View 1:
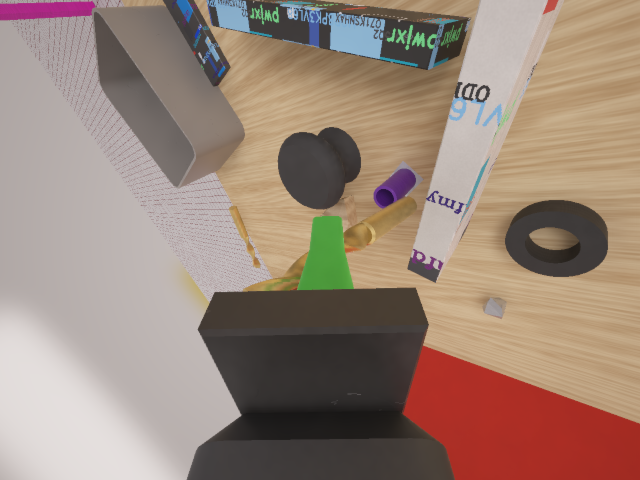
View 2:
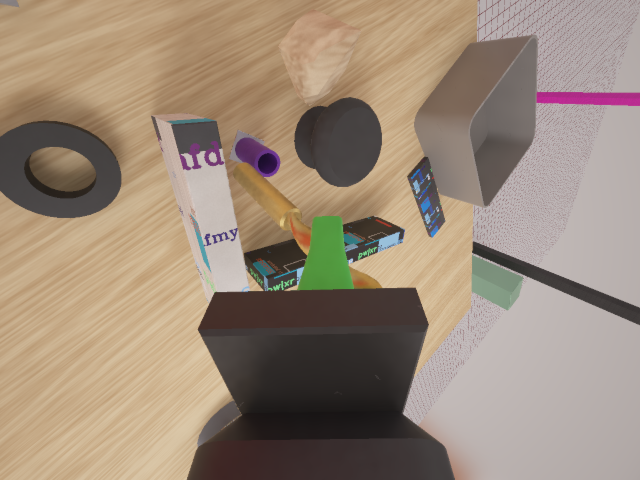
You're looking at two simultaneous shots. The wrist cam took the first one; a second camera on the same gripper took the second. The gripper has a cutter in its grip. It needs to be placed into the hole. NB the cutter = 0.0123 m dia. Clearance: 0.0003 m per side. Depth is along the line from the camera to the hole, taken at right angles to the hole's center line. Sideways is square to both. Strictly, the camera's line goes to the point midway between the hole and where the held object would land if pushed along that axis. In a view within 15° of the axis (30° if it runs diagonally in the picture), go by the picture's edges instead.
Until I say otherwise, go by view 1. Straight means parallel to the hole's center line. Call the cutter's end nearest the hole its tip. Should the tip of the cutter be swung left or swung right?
It should be swung left.
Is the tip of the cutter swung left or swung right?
It's swung right.
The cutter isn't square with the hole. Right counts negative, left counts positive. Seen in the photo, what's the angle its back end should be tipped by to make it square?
-8°
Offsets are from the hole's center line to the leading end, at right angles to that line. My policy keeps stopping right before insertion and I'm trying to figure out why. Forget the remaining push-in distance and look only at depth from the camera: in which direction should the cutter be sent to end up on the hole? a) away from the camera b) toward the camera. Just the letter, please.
a
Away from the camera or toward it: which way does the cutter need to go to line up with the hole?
away
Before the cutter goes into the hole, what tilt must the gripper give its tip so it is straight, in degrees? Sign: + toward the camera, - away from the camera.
+6°
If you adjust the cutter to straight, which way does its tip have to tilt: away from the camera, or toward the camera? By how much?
Toward the camera, 6 degrees
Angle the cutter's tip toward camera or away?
toward
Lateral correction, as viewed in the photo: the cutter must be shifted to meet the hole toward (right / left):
Left
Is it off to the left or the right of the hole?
right
